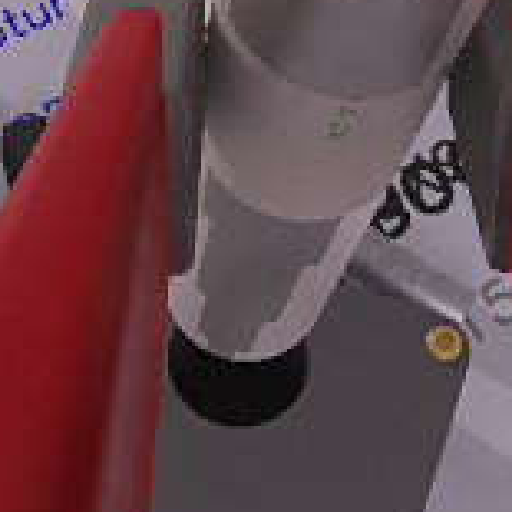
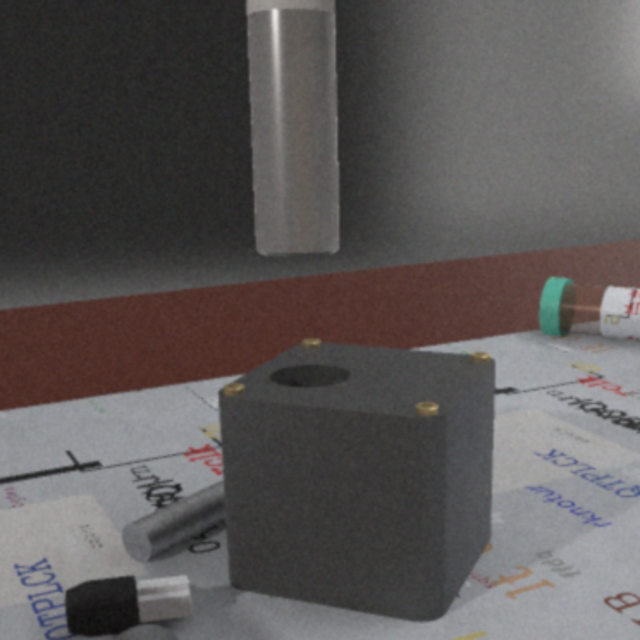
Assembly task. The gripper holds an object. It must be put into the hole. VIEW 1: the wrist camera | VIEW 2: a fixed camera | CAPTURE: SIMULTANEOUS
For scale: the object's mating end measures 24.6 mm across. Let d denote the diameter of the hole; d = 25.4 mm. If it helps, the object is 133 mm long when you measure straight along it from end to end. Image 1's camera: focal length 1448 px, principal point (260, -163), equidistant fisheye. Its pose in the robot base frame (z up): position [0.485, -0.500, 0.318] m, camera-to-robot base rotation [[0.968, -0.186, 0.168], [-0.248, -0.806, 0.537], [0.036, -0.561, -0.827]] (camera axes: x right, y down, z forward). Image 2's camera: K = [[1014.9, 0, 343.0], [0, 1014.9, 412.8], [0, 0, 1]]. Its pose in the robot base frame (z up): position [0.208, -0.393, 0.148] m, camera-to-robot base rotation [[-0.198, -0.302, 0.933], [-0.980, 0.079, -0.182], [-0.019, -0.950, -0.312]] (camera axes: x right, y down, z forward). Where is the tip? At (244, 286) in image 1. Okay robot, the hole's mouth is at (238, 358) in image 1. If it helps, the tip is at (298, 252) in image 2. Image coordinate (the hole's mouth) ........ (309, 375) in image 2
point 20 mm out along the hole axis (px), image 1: (241, 330)
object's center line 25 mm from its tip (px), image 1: (262, 234)
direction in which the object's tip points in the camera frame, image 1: [-0.11, 0.56, 0.82]
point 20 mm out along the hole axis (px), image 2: (307, 312)
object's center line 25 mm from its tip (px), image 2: (295, 166)
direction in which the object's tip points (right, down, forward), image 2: [0.02, 0.97, 0.24]
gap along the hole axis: 38.0 mm
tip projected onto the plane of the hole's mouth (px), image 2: (302, 375)
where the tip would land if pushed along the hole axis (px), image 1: (238, 345)

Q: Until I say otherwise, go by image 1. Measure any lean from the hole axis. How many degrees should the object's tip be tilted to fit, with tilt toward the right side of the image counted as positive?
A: 4°

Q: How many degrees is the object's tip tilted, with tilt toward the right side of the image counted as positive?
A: -4°

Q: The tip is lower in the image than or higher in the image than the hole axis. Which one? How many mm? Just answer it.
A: 2.4 mm higher

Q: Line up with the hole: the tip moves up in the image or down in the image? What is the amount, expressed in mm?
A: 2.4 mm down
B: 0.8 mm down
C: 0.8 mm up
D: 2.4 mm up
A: A

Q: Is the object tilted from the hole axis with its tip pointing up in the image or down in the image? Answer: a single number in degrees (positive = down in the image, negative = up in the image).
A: 0

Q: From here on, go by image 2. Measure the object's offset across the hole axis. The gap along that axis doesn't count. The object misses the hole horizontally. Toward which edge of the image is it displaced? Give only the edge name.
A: left

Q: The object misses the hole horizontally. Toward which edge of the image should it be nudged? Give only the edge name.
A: right
